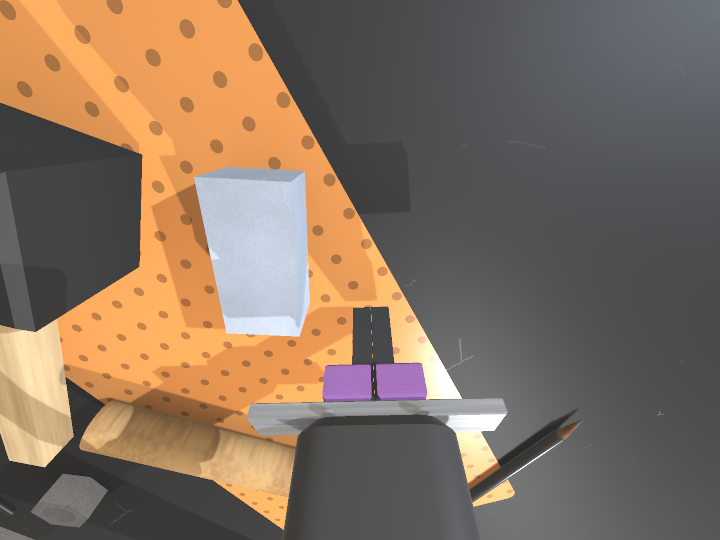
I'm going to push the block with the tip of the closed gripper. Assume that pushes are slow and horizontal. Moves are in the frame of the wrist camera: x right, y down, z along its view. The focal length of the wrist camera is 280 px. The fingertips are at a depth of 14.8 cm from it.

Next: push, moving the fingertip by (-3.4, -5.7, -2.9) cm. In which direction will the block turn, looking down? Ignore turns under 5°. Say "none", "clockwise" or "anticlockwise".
anticlockwise

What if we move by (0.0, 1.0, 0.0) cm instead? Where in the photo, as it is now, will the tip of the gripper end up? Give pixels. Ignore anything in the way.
(371, 335)

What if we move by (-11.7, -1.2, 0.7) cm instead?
(160, 294)

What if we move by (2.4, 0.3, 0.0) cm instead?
(416, 322)

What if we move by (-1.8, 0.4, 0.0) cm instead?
(336, 325)
